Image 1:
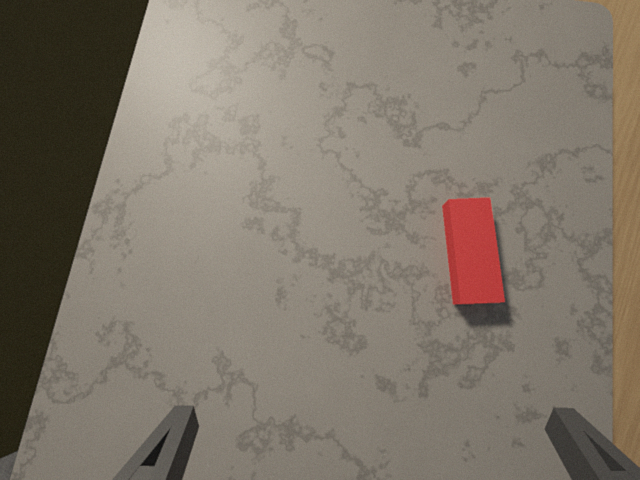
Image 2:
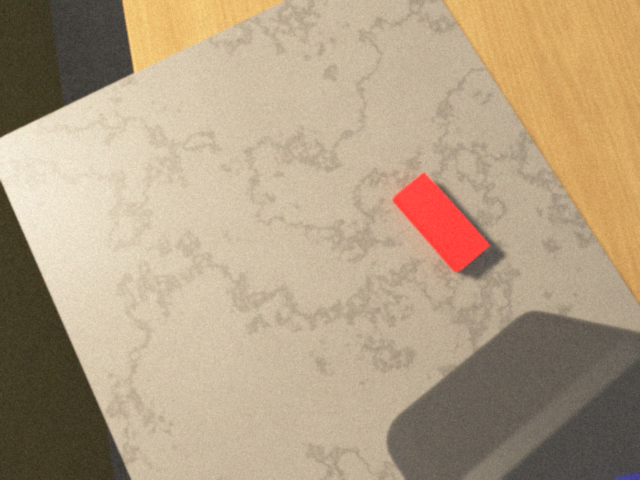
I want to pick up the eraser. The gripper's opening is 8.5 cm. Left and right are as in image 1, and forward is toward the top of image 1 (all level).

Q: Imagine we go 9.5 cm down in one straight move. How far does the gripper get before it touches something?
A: All the way
